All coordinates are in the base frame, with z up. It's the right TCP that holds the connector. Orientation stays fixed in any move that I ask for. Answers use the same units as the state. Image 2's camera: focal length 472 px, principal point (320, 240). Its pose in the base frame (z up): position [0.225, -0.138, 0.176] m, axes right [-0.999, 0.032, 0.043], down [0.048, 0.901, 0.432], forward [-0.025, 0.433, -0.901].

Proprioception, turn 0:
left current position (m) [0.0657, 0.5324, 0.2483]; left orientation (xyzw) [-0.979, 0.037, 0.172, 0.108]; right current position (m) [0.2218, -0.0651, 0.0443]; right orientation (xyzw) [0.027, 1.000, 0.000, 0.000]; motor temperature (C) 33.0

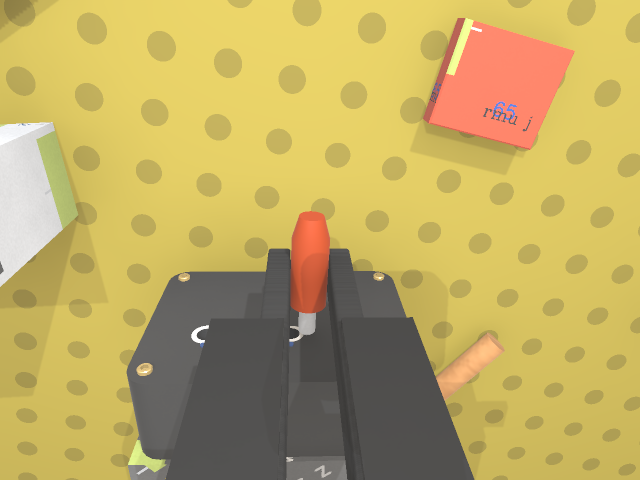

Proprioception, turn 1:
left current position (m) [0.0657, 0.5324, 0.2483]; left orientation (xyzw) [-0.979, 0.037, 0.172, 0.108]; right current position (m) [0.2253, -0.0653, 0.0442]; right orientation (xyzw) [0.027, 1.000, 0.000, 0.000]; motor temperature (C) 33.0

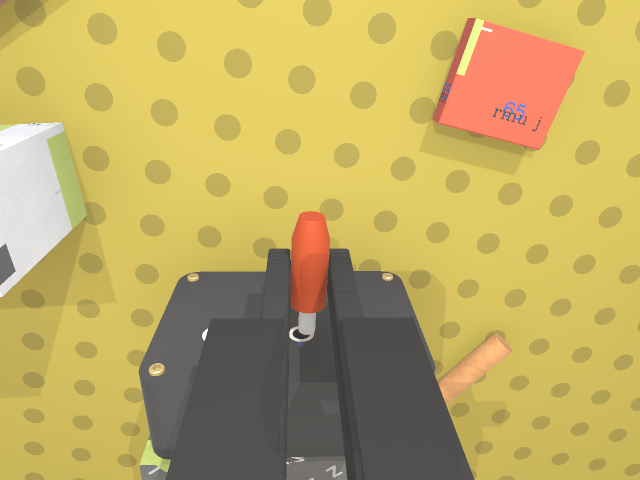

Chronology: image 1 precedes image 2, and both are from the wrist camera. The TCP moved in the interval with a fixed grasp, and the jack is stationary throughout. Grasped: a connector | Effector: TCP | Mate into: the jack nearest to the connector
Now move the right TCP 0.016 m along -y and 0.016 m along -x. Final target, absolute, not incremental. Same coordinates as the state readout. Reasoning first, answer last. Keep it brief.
Now at [0.2253, -0.0653, 0.0442]
Move by [-0.0160, -0.0160, 0.0000]
x: 0.2253 - 0.0160 = 0.2093
y: -0.0653 - 0.0160 = -0.0813
z: 0.0442 + 0.0000 = 0.0442
Answer: [0.2093, -0.0813, 0.0442]
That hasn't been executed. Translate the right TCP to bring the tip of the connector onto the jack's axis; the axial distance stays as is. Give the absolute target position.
[0.2270, -0.0654, 0.0450]
